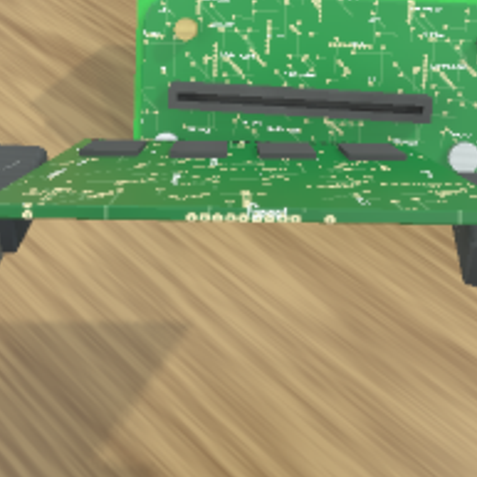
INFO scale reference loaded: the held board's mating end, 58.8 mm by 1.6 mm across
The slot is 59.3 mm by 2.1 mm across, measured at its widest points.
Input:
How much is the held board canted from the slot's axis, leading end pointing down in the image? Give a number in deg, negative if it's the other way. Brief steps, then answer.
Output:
Leading end at (243, 145)
50 mm back along its center line: (248, 192)
If it were straight, that would be at (211, 212)
The difference has a component of 20.7 px up in the image
At about 7.78 px/mm, that's 20.7 / 7.78 = 2.7 mm
Its back end leans asin(2.7 / 50) = 3° that way, so its leading end points down in the image
Answer: 3
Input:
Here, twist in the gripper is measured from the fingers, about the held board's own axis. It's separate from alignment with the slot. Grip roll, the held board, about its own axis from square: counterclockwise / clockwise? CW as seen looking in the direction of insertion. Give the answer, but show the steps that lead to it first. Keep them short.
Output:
Across its leading end, its midline runs from (89, 142) to (397, 147)
Square in the fingers, that would run from (89, 137) to (397, 152)
So it's rolled about 2° counterclockwise
Answer: Counterclockwise
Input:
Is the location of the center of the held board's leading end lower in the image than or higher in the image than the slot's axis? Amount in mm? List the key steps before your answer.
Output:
Leading end at (243, 145), slot at (298, 103)
Gap along the axis ≈ 48.5 mm
Pushed straight in, it lands at (259, 111)
Its miss has a component of 8.4 px down in the image
Scale that way ≈ 4.1 px/mm
Offset = 8.4 / 4.1 = 2.0 mm
Answer: Lower, 2.0 mm
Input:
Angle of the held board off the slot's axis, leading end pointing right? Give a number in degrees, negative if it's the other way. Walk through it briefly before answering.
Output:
Leading end at (243, 145)
50 mm back along its center line: (248, 192)
If it were straight, that would be at (211, 212)
The difference has a component of 36.3 px right
At about 7.95 px/mm, that's 36.3 / 7.95 = 4.6 mm
Its back end leans asin(4.6 / 50) = 5° that way, so its leading end points left
Answer: -5
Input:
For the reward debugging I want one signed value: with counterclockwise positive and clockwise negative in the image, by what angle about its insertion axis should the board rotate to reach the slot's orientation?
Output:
-2°
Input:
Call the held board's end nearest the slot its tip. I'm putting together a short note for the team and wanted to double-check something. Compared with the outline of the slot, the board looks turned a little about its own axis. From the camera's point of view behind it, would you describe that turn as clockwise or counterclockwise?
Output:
Counterclockwise
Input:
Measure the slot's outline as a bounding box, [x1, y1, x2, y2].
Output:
[178, 92, 421, 114]
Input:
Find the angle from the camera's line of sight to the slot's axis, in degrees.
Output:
7°
